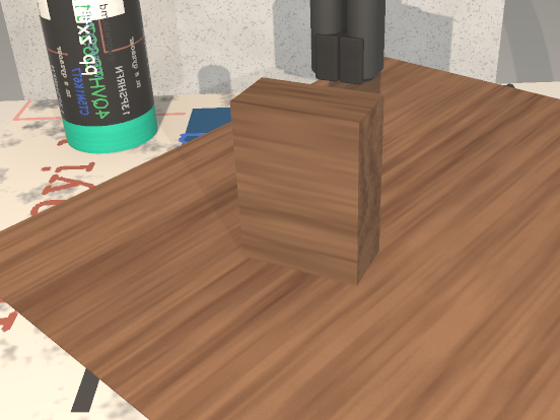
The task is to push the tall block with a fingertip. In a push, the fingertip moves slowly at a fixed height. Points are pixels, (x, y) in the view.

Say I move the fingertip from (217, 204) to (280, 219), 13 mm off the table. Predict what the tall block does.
It slides along with almost no turn.
